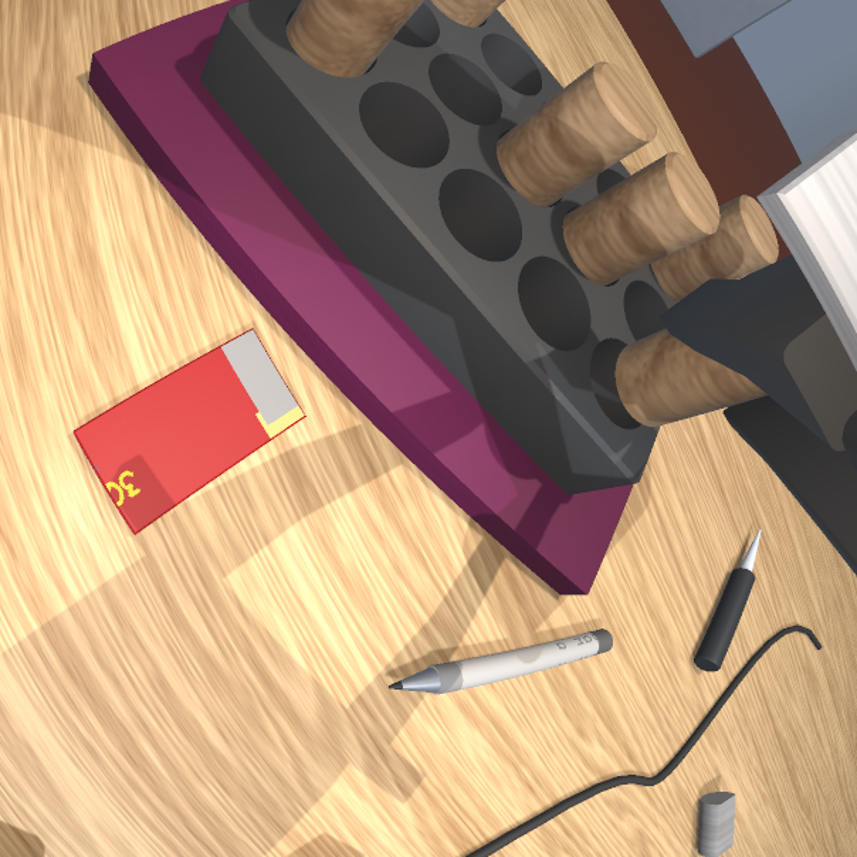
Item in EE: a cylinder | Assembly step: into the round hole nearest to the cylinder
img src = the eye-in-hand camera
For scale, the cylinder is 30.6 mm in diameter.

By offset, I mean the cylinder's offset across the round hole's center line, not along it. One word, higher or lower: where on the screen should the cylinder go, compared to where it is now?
higher
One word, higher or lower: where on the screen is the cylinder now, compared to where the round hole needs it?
lower
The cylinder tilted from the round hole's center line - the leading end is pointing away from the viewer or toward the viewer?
away
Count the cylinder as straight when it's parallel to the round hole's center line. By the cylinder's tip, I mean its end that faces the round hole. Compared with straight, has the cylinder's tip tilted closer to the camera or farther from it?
Farther from the camera.
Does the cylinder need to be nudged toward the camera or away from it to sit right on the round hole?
Toward it
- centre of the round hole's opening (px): [622, 383]
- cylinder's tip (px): [643, 385]
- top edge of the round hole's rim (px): [607, 338]
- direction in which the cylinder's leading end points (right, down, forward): [-0.58, 0.31, 0.75]
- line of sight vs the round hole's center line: 53.7°
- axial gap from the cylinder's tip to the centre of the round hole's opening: 4 mm
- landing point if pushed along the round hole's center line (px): [634, 388]
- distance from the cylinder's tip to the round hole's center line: 7 mm
